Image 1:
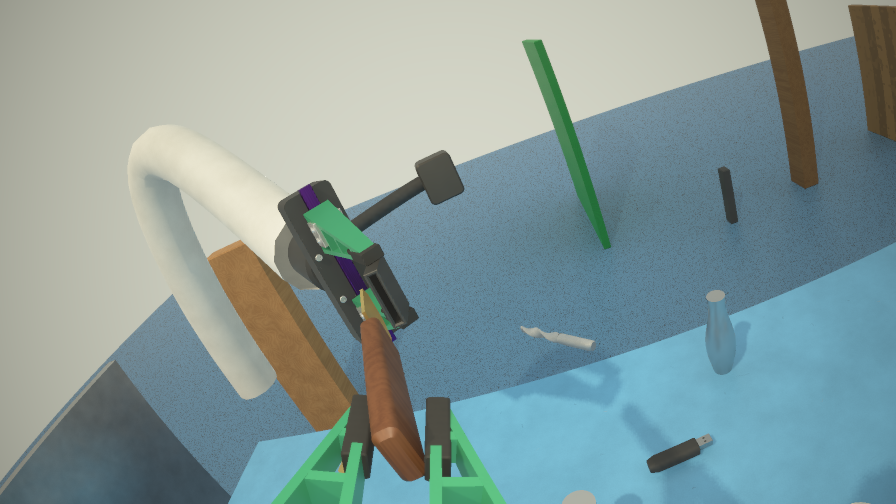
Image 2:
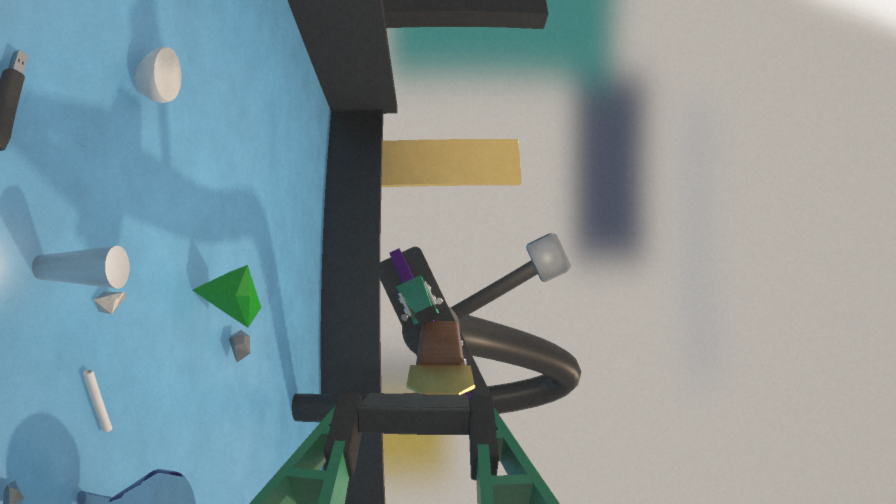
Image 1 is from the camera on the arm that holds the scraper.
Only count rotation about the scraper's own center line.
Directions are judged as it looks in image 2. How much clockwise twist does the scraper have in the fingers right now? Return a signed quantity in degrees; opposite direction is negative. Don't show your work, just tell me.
27
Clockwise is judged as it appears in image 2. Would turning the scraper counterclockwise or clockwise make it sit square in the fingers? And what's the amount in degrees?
27° counterclockwise
